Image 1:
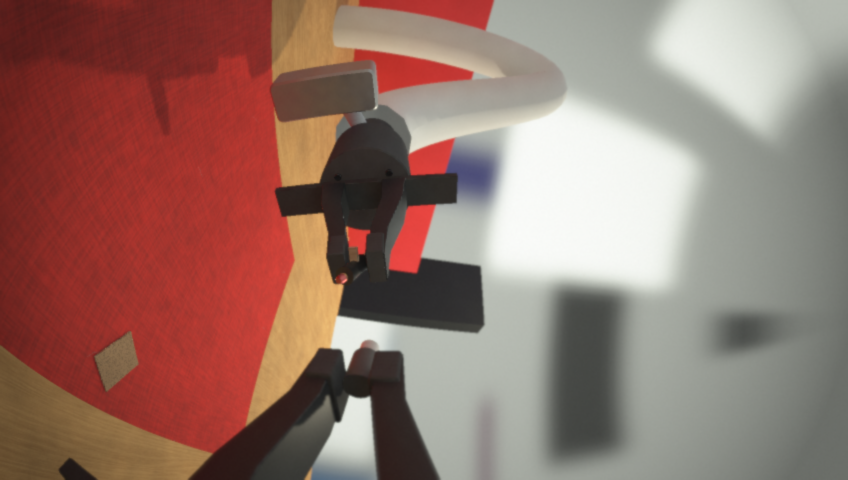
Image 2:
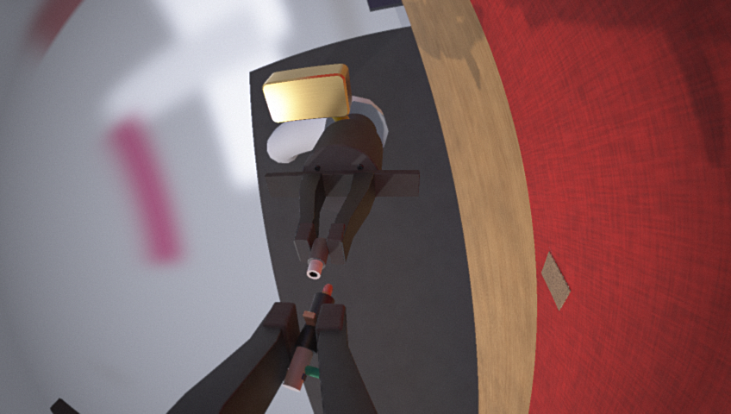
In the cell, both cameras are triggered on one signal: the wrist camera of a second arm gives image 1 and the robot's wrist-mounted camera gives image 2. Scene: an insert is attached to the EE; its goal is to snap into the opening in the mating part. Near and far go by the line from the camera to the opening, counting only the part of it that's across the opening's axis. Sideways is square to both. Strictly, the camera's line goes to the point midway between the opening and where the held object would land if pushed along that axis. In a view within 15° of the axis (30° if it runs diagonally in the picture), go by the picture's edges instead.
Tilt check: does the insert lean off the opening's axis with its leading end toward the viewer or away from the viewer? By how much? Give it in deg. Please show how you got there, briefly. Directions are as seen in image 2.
If it were straight, the insert would be seen about 55° from end-on
It's seen about 59° from end-on
Its tail end leans 59 - 55 = 4° away from the viewer, so its leading end points toward the viewer
Answer: Toward, 4°

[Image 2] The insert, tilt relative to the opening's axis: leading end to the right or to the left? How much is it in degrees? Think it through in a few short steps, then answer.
Leading end at (329, 285)
30 mm back along its center line: (305, 348)
If it were straight, that would be at (315, 349)
The difference has a component of 9.6 px to the left
At about 2.76 px/mm, that's 9.6 / 2.76 = 3.5 mm
Its tail end leans asin(3.5 / 30) = 7° that way, so its leading end points to the right
Answer: Right, 7°

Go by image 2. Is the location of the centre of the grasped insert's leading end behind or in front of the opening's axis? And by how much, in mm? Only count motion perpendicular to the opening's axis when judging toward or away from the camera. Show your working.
Image 2: leading end at (329, 285), opening at (313, 274)
Image 1: leading end at (338, 281), opening at (370, 347)
Let g be the gap along the axis, d the offset away from image 2's camera, and s the offset to the right in image 2
s ≈ 8.7 mm
In image 2 it looks 2.6 mm out along the axis: 0.8 g + 0.6 d - 0.02 s = 2.6
In image 1 it looks 22.5 mm out along the axis: 0.56 g - 0.65 d - 0.51 s = 22.5
Solving: g = 21.0 mm, d = -23.4 mm
Answer: In front, 23.4 mm

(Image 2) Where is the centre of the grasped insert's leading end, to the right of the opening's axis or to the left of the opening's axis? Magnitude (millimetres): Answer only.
Right, 8.7 mm
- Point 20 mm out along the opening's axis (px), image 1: (377, 323)
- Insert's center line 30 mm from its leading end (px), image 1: (361, 262)
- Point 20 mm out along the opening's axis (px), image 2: (304, 305)
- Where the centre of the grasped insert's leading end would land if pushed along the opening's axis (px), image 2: (337, 250)
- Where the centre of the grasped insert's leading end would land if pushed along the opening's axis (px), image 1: (323, 300)

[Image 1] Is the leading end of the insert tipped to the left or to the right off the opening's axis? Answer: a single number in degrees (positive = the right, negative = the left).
-7
